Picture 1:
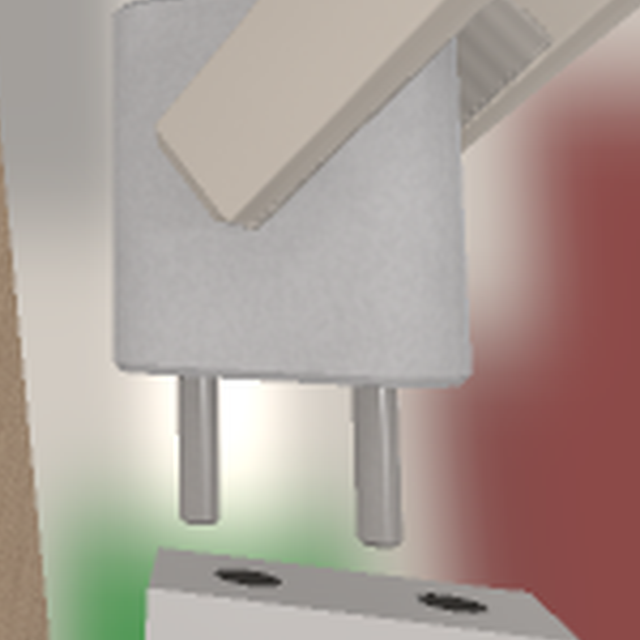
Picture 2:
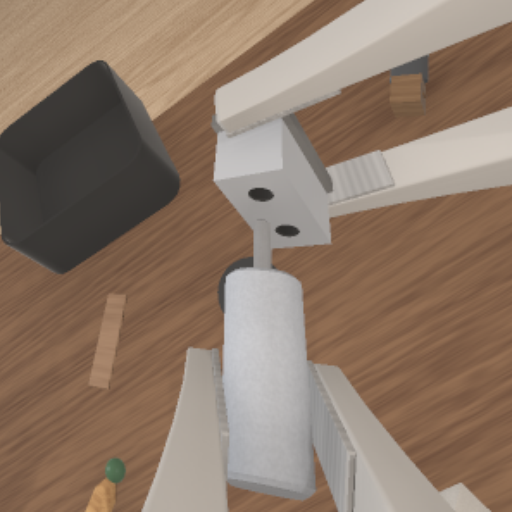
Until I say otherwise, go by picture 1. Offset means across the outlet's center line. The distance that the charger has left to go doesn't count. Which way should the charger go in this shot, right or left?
It should go right.
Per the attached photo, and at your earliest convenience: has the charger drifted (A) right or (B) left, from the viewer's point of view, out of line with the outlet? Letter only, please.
B
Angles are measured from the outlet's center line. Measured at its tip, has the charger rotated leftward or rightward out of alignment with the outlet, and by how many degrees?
Rightward, 4°
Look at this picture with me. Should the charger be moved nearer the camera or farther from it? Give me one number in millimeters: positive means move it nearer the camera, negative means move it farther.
+5 mm
